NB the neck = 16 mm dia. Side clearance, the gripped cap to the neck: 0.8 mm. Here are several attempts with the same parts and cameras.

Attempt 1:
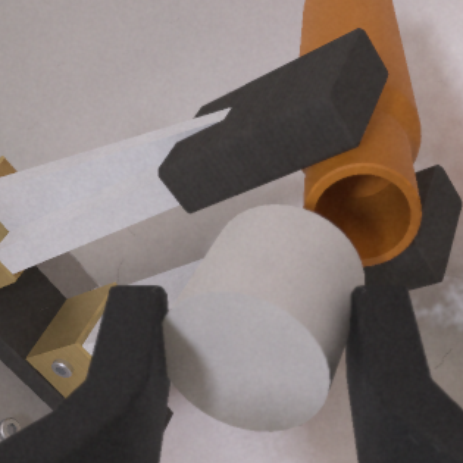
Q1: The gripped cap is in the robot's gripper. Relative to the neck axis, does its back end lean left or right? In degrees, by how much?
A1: left, 13.5°

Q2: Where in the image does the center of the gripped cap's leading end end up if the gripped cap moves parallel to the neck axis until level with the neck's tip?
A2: (290, 240)

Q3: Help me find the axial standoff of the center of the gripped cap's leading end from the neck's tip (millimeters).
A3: 8 mm

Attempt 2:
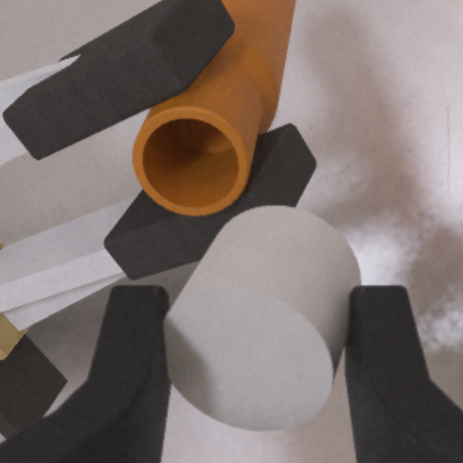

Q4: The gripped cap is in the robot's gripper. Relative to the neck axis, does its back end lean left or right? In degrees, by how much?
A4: left, 10.4°

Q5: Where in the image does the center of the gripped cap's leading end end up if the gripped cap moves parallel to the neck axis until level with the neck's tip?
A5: (288, 235)

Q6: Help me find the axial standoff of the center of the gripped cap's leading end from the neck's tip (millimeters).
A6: 10 mm

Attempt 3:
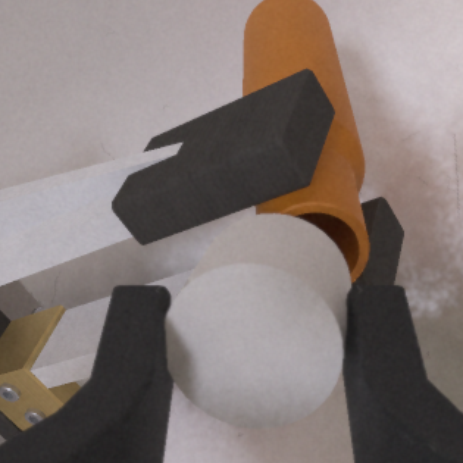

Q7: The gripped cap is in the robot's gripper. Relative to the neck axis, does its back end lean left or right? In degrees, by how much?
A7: left, 8.0°

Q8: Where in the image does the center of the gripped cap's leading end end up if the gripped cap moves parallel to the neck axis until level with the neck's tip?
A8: (273, 254)

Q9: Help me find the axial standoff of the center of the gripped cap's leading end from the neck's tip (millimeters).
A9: 8 mm

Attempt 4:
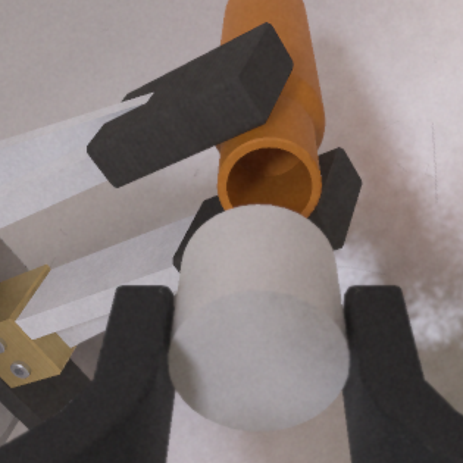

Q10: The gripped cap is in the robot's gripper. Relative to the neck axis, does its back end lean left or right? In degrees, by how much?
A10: 0.0°

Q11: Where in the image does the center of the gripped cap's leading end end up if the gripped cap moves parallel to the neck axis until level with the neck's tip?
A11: (258, 197)

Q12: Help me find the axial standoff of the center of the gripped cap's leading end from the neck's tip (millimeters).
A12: 22 mm

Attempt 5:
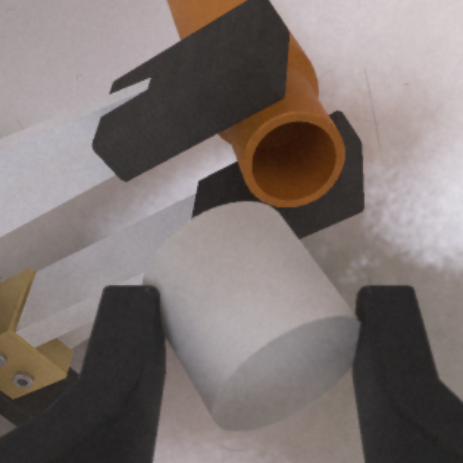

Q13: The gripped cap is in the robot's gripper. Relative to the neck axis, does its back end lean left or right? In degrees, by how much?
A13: right, 12.5°

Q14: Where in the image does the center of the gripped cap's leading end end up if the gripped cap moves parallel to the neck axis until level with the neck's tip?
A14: (191, 177)

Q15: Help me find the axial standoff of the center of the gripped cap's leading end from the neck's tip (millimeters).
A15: 23 mm

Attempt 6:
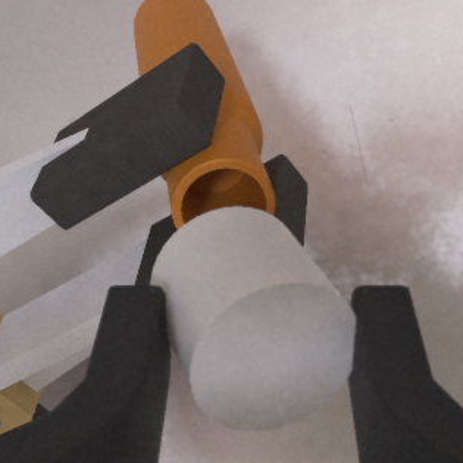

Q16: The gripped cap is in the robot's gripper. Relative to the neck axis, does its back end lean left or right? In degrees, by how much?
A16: right, 9.9°

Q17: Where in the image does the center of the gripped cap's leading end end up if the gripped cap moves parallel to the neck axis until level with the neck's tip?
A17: (208, 205)

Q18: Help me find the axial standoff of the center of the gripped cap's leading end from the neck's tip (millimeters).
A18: 20 mm

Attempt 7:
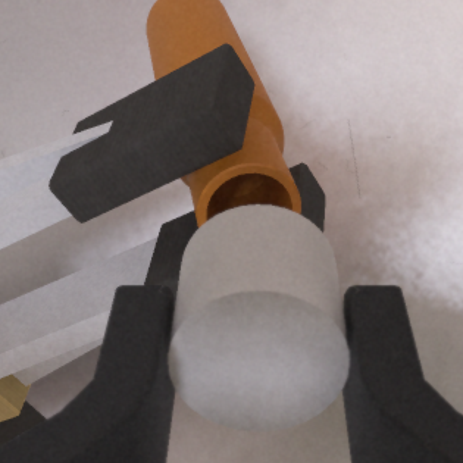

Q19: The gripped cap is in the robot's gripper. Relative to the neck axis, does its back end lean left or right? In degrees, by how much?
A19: left, 9.3°

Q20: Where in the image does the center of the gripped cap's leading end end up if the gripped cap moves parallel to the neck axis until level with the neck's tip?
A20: (238, 208)

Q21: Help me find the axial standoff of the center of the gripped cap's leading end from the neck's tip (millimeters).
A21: 18 mm

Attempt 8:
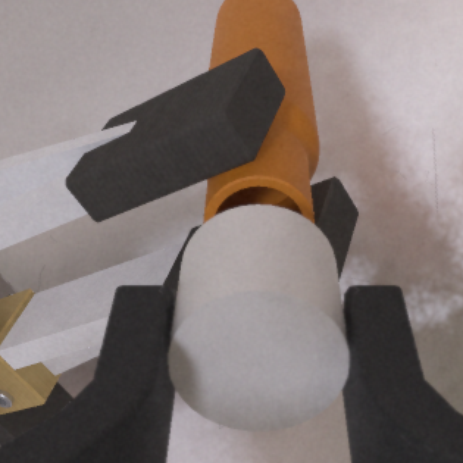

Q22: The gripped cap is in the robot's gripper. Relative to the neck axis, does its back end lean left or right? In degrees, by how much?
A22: 0.0°

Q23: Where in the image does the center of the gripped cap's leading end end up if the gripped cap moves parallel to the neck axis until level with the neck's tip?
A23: (258, 227)

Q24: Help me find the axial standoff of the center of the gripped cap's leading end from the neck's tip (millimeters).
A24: 12 mm
